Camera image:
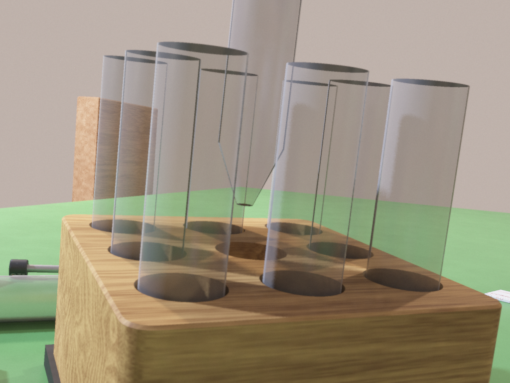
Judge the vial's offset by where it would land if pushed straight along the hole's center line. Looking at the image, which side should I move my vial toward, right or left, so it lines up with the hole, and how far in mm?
Right, 4 mm
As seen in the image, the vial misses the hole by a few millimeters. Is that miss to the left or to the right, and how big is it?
To the left, 4 mm
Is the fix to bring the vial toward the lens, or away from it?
Toward the lens, 4 mm.
